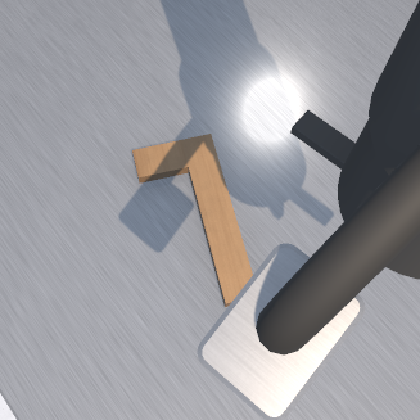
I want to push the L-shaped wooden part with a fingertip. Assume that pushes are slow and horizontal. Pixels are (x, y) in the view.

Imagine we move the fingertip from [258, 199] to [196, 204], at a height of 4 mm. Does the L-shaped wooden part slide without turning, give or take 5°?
Yes.
